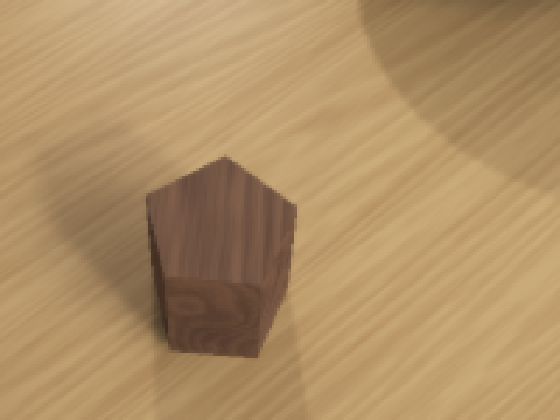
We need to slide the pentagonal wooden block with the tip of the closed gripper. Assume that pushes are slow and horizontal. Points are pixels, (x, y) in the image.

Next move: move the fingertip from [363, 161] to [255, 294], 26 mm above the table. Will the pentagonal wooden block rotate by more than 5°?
Yes
